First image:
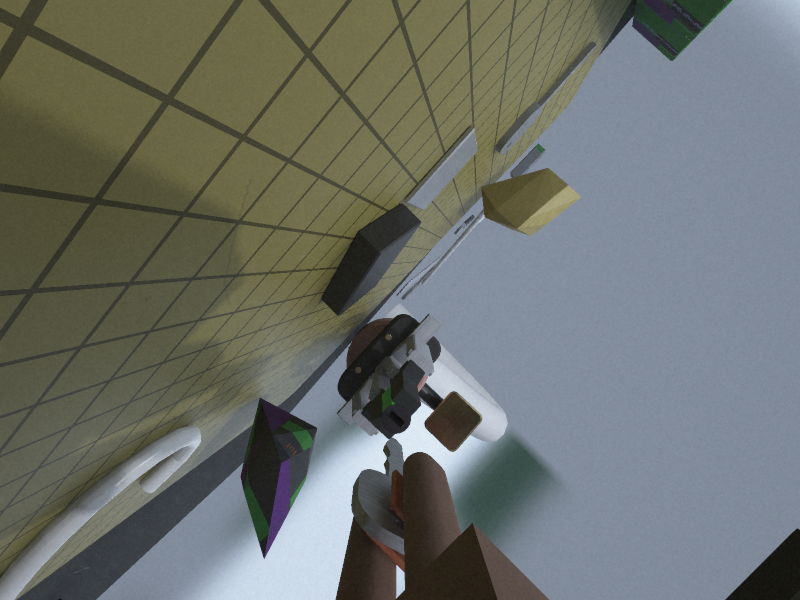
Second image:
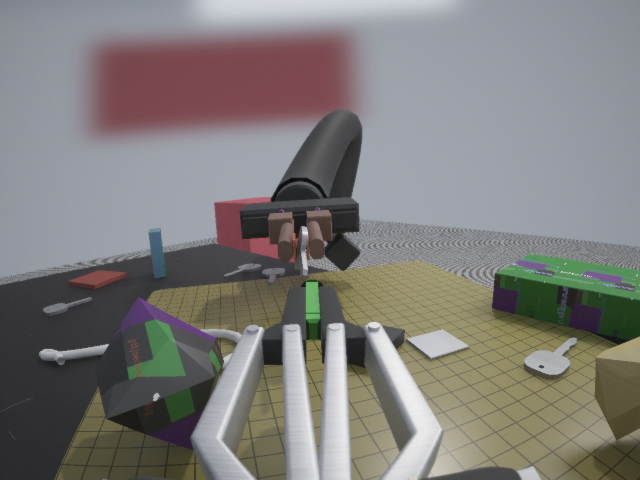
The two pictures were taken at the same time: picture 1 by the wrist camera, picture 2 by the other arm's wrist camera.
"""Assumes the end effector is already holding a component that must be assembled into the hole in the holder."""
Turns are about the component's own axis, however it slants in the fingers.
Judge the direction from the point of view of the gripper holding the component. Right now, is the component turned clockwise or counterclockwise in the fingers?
counterclockwise
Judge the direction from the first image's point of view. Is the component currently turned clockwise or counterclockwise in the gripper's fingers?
counterclockwise
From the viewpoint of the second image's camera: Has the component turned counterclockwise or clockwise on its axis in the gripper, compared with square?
clockwise
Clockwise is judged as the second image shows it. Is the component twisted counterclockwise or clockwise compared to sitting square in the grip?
clockwise
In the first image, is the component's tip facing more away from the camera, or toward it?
away
